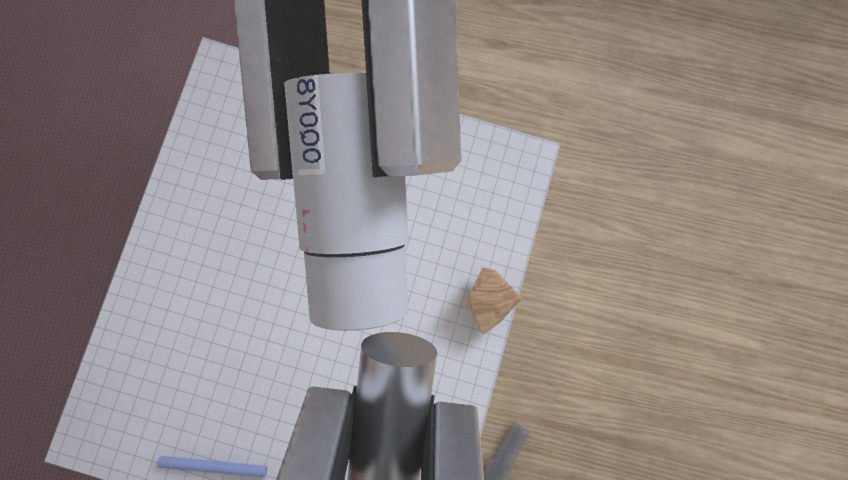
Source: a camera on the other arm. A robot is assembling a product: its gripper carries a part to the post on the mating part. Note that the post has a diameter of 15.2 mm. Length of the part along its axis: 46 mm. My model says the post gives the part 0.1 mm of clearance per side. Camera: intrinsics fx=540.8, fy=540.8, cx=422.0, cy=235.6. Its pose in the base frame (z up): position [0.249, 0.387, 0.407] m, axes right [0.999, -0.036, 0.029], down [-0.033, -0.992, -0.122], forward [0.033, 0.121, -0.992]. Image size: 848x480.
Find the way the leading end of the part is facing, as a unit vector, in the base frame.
[0.02, -0.96, -0.27]
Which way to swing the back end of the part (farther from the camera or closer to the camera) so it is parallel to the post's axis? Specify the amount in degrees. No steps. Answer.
closer, 6°
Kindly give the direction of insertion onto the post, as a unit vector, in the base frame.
[-0.15, -0.92, -0.36]
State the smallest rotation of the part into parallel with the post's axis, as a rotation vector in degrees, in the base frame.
[6, 3, -9]
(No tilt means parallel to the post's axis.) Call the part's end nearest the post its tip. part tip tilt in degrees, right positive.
10
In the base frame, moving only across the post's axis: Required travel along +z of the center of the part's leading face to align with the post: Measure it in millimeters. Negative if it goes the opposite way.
+4
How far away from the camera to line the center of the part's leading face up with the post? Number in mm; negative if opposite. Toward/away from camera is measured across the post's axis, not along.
-5
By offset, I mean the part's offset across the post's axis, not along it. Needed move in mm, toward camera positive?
5 mm
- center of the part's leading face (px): (359, 315)
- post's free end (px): (399, 348)
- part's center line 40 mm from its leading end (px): (345, 114)
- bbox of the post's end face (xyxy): [360, 331, 437, 366]
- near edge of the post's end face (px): (398, 366)
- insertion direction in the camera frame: [-0.12, 0.96, 0.24]
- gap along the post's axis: 4 mm
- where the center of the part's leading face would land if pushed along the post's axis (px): (357, 333)
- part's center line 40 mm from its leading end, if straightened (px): (380, 115)
